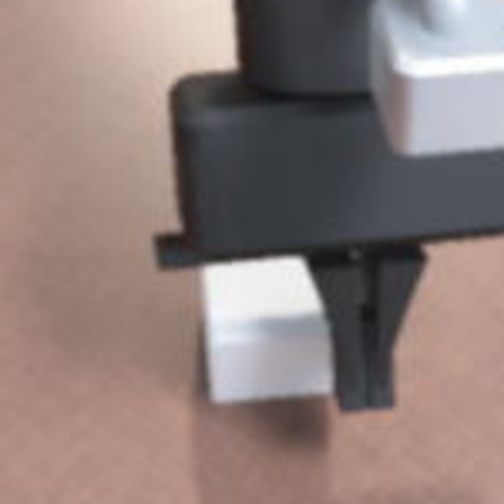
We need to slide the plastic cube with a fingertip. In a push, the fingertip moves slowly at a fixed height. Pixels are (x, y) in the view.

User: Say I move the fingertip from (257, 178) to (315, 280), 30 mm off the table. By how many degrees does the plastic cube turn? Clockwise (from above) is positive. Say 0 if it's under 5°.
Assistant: 26

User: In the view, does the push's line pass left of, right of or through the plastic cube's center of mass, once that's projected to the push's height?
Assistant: Right of it

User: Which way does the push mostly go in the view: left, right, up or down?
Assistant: down
